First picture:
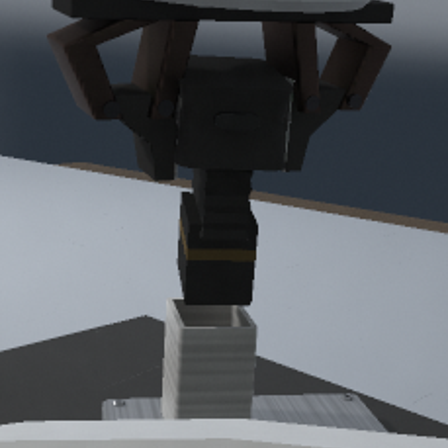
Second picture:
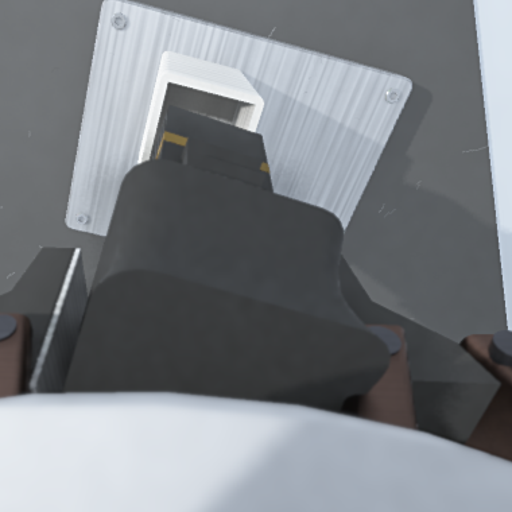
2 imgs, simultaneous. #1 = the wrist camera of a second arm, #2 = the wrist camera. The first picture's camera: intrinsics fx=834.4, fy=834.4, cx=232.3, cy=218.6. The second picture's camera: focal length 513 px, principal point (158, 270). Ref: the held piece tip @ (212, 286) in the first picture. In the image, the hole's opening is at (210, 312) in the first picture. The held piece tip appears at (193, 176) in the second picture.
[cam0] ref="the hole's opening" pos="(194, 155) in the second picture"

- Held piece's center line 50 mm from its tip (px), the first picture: (223, 131)
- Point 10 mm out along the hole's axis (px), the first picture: (212, 282)
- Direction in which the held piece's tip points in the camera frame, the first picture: [-0.07, 0.94, 0.34]
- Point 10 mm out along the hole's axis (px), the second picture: (196, 168)
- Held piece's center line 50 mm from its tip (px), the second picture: (186, 335)
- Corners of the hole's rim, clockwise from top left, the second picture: (167, 81), (256, 104), (218, 219), (139, 200)
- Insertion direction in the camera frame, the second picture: [0.02, -0.50, 0.87]
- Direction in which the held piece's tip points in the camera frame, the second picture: [0.07, -0.62, 0.78]
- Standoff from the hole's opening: 9.3 mm
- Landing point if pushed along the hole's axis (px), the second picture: (191, 163)
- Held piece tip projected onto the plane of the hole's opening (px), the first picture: (210, 314)
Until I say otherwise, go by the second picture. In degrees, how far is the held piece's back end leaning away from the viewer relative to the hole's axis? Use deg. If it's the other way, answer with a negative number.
+8
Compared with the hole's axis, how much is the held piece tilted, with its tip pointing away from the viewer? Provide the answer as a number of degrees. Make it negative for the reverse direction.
-8
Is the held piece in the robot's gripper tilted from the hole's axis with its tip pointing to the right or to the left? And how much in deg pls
Right, 5 deg
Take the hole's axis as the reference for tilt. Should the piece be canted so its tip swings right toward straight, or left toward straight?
Left
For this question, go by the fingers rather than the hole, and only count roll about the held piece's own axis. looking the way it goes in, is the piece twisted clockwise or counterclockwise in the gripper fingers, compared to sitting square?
clockwise
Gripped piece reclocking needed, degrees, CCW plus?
+18°
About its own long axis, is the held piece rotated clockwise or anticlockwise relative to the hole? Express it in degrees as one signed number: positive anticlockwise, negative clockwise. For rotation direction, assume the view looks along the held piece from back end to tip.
-3
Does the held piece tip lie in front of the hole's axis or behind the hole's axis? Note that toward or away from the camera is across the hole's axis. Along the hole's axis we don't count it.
Behind
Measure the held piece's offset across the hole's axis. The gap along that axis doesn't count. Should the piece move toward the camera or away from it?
toward
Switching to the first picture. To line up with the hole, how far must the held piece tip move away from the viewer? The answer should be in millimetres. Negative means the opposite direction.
+2.1
